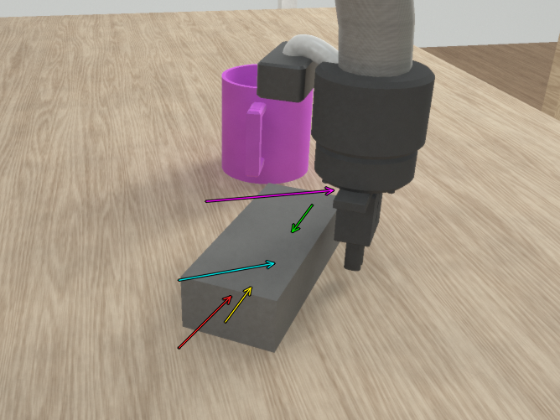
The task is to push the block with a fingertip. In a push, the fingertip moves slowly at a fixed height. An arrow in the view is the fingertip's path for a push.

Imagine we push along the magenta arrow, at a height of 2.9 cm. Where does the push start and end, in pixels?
From [206, 201] to [332, 190]

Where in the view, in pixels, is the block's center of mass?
[271, 255]

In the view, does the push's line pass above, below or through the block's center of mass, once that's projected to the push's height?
Above it

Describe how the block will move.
It slides, and turns clockwise by about 20° (seen from above).
